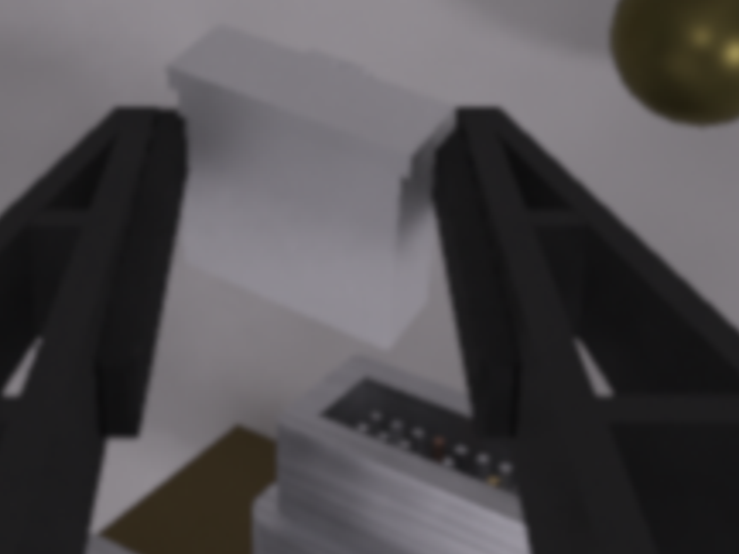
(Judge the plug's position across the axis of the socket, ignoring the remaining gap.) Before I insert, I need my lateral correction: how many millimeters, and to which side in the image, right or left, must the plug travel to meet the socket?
11.4 mm, right
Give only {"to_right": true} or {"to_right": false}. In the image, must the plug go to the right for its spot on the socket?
{"to_right": true}
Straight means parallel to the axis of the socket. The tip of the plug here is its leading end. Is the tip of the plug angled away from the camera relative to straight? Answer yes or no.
yes
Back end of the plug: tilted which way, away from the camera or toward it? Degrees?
Toward the camera, 13°
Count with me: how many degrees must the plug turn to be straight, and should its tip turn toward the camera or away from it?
13 degrees, toward the camera.
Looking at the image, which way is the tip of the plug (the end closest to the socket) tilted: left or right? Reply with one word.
left
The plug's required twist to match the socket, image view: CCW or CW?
CW
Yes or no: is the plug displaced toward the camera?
No
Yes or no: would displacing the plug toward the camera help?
Yes
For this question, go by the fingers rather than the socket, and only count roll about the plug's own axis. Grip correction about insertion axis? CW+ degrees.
-31°
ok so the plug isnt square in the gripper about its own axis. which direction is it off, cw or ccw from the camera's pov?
cw
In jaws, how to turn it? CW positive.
-31°
